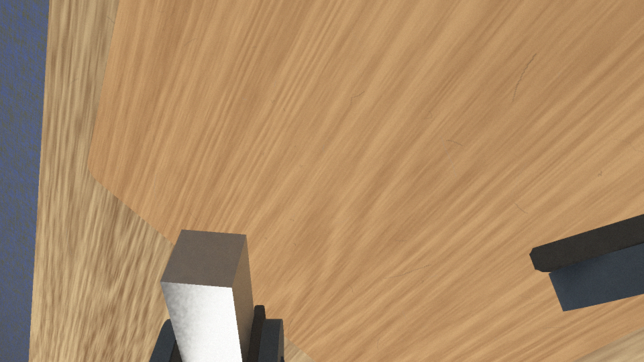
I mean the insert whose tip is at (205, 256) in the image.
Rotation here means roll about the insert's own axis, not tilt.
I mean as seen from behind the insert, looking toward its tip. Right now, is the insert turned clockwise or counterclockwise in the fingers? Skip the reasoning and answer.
Counterclockwise
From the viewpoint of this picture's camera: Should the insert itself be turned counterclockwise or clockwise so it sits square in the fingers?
Counterclockwise
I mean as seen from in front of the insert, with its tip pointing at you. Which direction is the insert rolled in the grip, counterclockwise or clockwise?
Clockwise
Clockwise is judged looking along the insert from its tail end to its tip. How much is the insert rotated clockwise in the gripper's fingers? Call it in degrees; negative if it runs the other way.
-5
